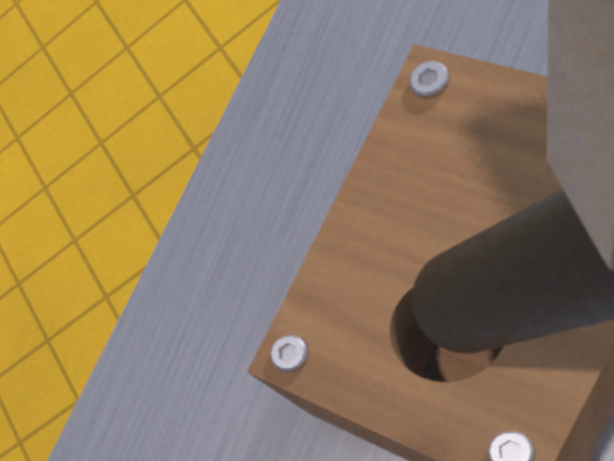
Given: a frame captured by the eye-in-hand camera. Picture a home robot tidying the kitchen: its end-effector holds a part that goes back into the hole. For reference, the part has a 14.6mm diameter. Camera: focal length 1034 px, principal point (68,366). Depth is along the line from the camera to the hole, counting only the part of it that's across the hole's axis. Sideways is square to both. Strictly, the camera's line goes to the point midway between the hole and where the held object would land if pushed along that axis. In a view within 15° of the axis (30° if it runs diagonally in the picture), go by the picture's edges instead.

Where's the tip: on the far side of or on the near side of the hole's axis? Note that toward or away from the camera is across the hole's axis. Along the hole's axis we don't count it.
Near side

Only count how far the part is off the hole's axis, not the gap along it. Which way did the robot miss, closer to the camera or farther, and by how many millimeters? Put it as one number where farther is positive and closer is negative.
-2.1 mm

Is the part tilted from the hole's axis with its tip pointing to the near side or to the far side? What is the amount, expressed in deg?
22.2° to the far side

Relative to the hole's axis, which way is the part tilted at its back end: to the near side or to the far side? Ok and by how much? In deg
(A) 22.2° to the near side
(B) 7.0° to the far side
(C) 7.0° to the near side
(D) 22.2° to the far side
A

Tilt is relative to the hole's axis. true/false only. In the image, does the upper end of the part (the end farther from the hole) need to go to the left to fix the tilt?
true
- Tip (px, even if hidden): (461,302)
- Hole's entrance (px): (447,327)
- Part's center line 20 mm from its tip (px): (524,278)
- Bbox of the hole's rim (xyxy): [389, 273, 507, 382]
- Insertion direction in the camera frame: [0.48, 0.23, 0.85]
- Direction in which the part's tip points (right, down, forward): [0.00, 0.08, 1.00]
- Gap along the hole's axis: 13.6 mm
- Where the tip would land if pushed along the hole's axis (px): (475,327)
